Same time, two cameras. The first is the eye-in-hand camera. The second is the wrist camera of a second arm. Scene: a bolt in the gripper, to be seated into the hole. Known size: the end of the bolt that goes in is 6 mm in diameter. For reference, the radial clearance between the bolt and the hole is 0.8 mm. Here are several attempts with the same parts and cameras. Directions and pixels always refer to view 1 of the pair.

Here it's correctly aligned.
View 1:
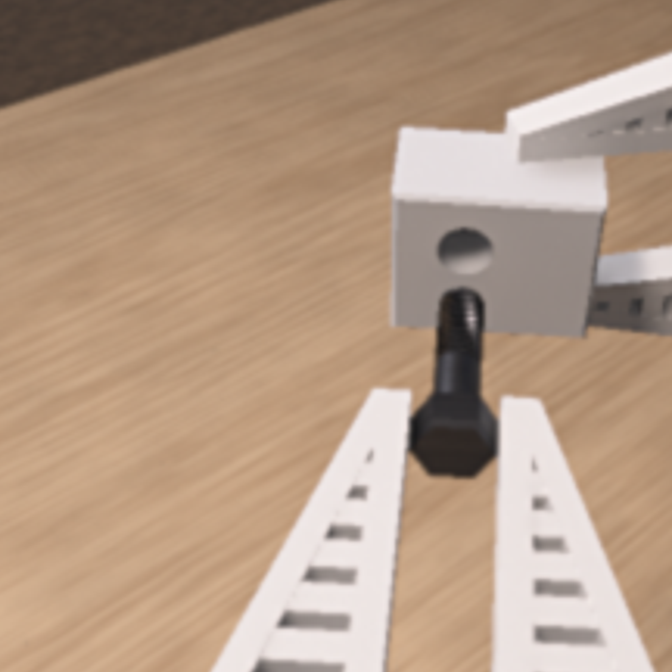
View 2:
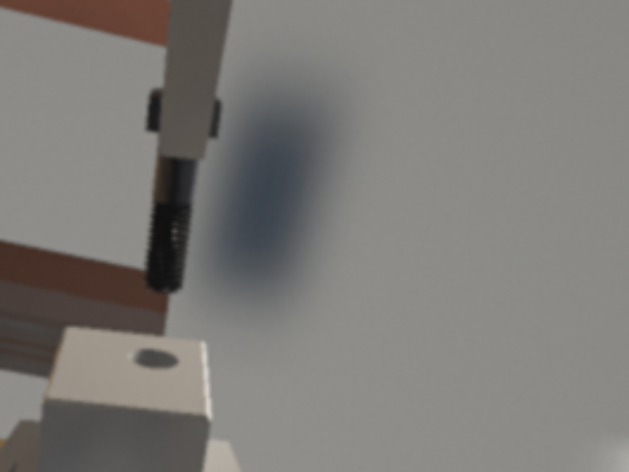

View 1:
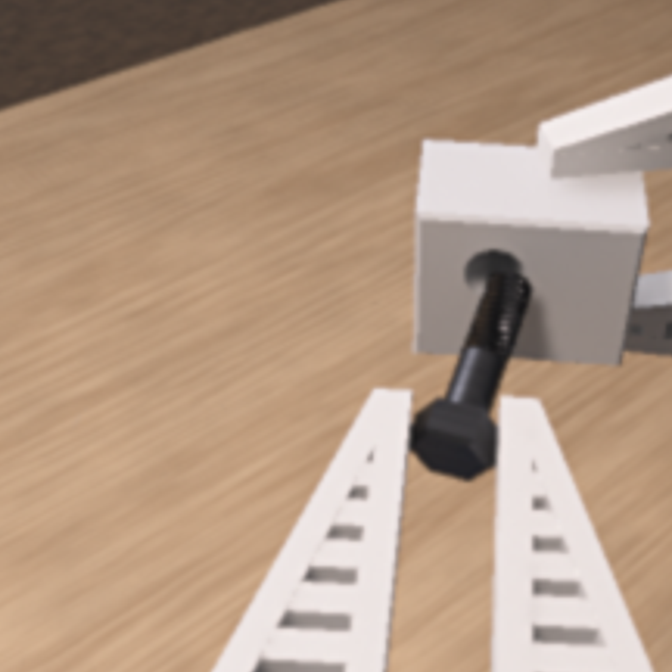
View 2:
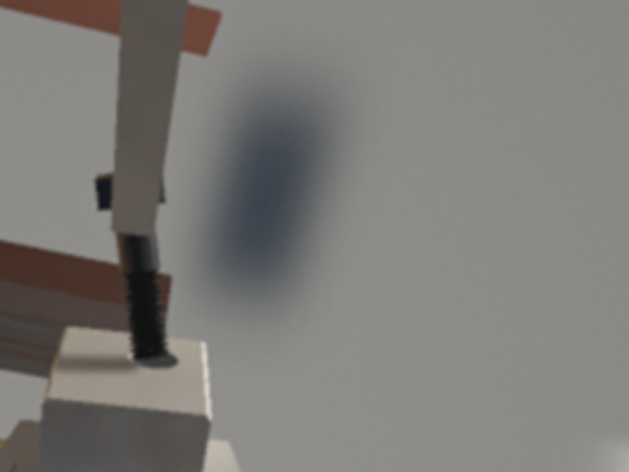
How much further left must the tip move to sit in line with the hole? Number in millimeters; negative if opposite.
2.1
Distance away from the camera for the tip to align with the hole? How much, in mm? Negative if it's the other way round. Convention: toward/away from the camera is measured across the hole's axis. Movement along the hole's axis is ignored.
-0.7
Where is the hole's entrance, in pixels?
(494,274)

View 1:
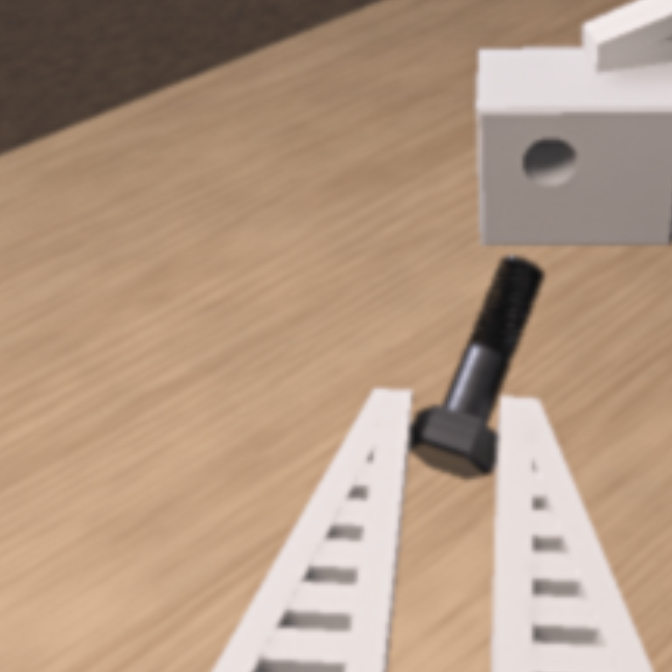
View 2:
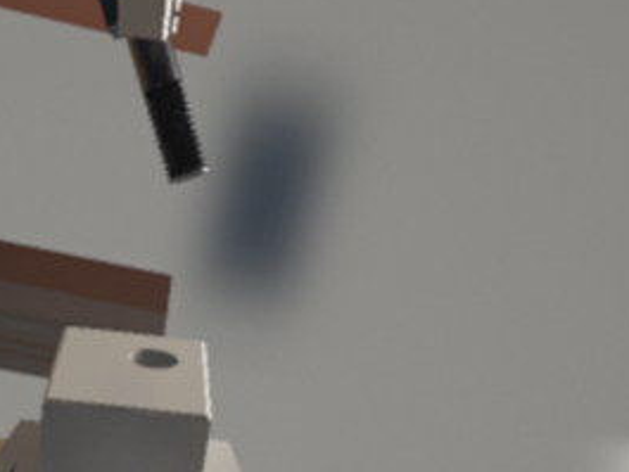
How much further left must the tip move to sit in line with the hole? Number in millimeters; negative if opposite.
-3.6
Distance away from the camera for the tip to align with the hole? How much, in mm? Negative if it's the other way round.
1.9
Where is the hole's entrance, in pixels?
(550,162)

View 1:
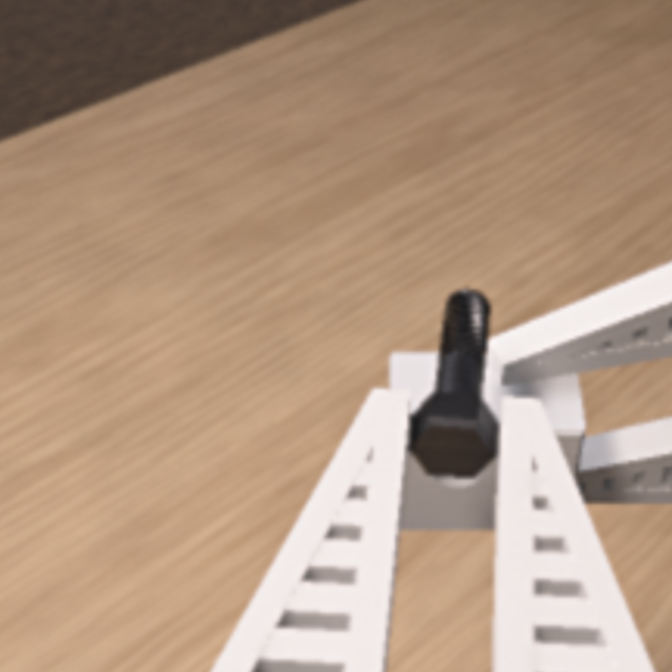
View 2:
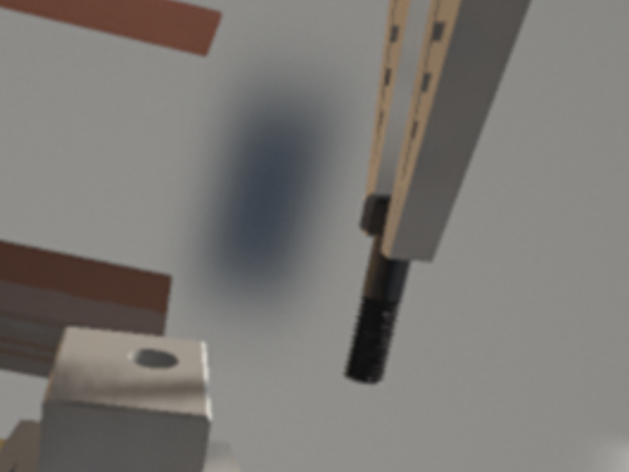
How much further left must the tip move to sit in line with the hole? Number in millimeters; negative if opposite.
2.4
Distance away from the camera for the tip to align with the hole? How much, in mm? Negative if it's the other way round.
31.0
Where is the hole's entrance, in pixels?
(457,470)

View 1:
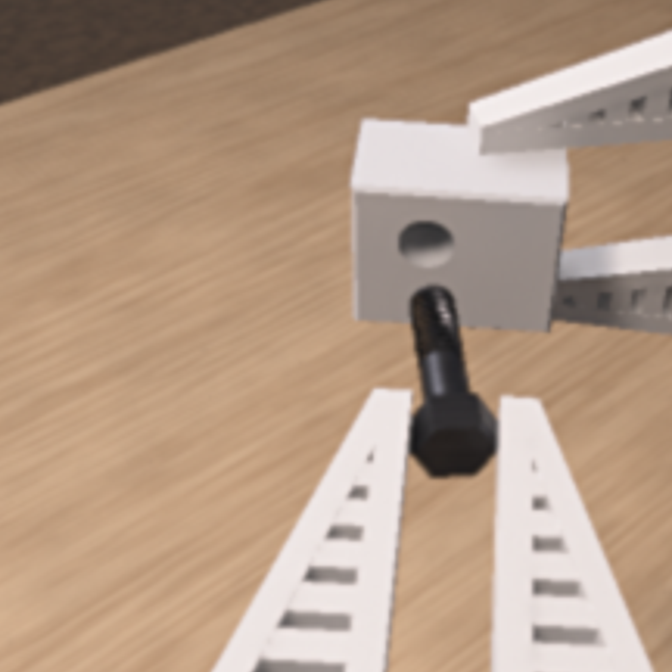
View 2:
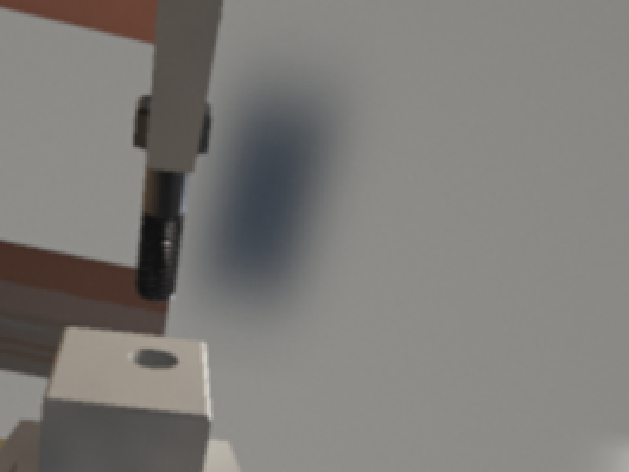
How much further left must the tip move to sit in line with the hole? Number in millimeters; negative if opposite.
1.4
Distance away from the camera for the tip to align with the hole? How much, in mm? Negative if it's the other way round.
-1.0
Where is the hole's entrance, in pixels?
(426,244)
